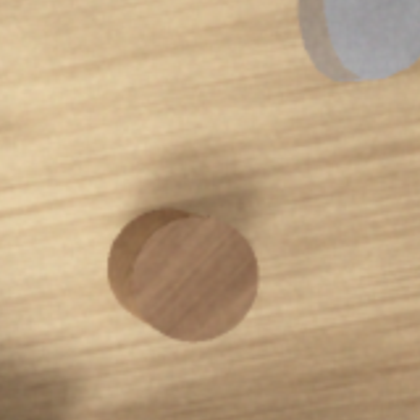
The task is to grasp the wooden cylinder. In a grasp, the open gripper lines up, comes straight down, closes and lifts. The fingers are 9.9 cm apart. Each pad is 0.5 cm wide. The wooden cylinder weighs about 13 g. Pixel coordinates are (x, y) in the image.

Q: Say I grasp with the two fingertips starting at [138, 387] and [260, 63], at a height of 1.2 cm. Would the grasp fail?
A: No.
